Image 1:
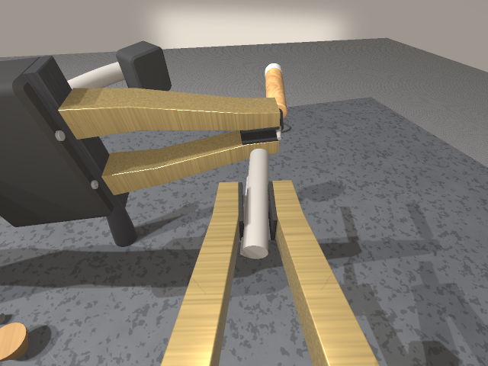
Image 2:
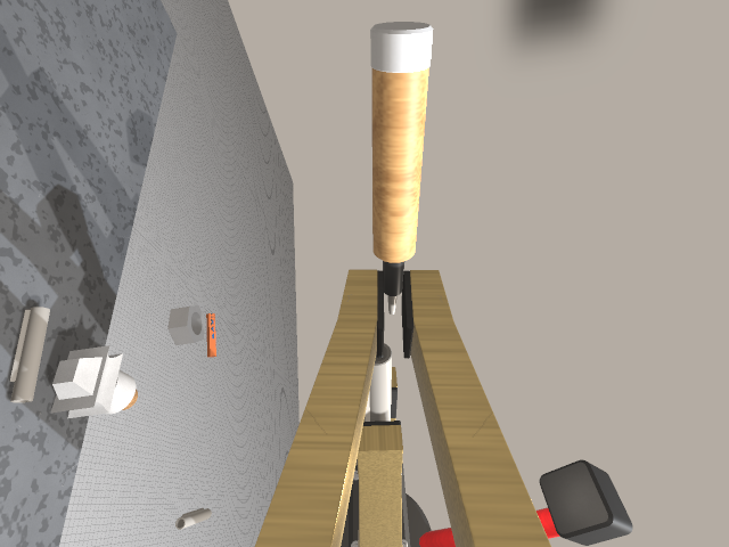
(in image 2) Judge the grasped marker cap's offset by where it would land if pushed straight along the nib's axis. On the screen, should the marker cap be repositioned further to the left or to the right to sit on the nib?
It should be repositioned further to the right.
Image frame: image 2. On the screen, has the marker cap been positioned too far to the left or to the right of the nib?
It has been positioned too far to the left.
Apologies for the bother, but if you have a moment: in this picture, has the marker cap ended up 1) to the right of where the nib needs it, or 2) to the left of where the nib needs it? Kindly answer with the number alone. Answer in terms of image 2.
2
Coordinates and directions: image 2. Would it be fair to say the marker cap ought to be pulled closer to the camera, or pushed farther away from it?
pushed
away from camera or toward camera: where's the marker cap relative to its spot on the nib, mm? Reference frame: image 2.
toward camera, 11 mm
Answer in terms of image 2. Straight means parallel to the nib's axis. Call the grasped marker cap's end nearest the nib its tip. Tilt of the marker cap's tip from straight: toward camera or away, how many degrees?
Away, 2°
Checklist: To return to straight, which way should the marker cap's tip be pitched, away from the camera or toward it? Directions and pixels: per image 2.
The tip should be pitched 2° toward the camera.
